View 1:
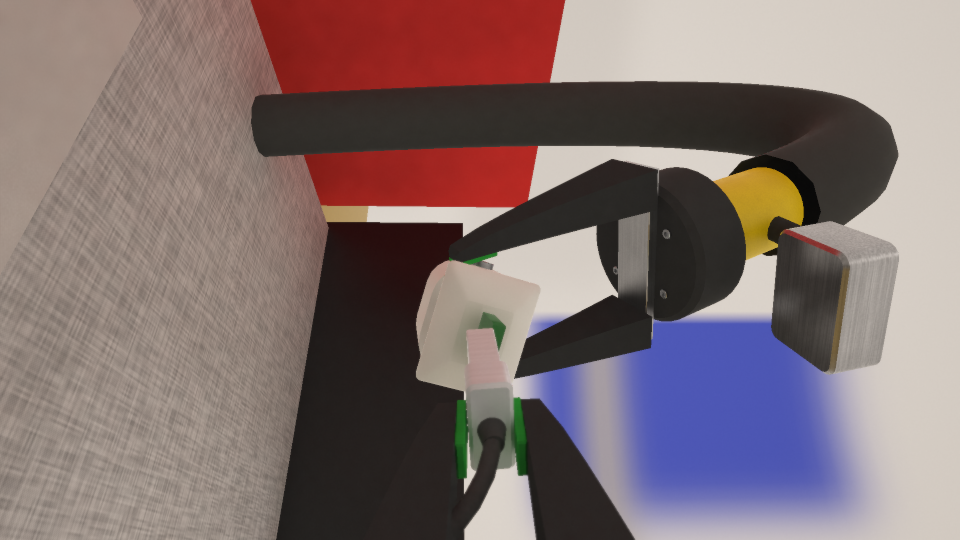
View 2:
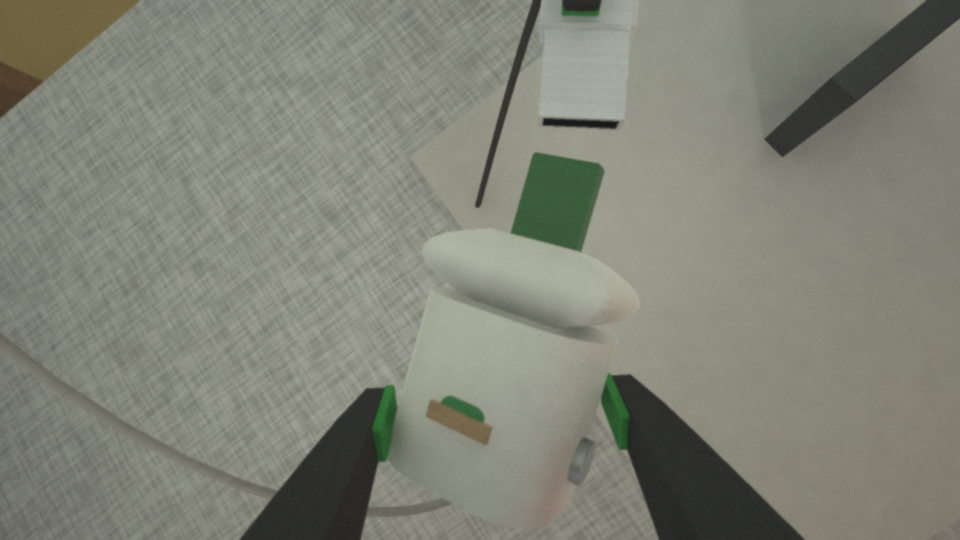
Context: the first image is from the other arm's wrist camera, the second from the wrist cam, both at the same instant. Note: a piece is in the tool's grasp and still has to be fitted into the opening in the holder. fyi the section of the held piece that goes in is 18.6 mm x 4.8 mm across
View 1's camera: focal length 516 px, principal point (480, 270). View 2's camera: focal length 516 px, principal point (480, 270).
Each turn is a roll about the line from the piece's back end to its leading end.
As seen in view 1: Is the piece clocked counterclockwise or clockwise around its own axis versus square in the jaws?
Clockwise
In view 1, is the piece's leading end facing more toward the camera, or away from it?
Toward
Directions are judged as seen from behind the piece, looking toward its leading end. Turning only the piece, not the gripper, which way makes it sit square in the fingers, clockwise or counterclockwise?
Clockwise
